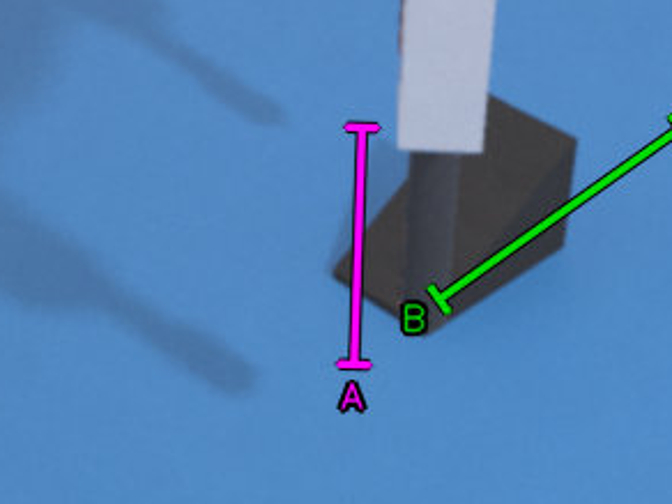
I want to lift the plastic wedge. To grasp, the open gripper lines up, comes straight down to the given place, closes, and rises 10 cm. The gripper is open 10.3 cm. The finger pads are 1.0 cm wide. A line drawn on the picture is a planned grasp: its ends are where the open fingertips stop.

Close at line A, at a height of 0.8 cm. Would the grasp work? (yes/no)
no
